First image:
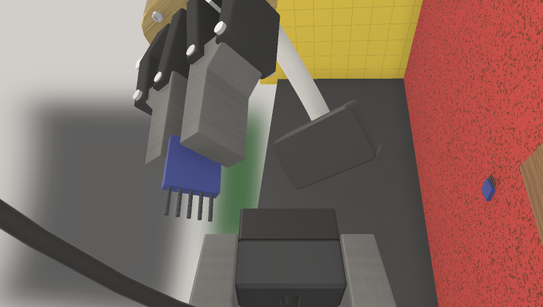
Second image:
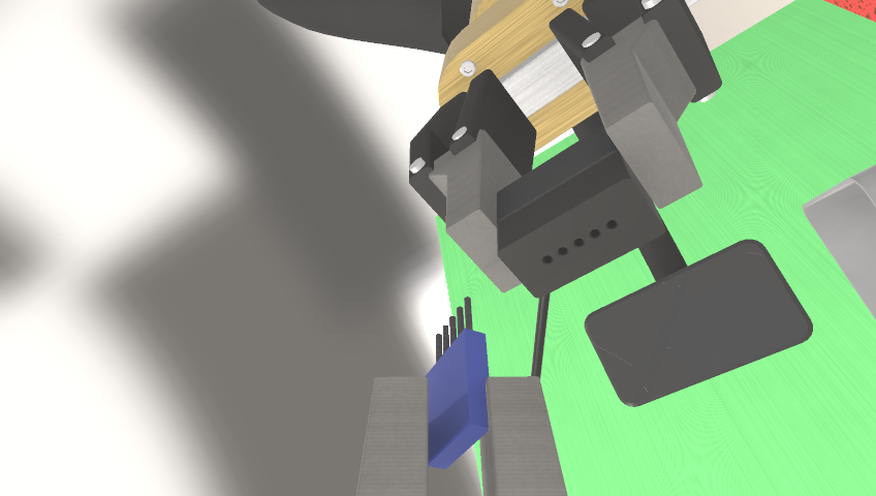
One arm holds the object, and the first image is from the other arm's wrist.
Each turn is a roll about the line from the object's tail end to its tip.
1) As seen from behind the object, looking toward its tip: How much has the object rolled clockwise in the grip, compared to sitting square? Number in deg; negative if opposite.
23.9
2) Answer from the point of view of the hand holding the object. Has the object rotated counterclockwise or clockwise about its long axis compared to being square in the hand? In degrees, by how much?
Clockwise, 23.9°
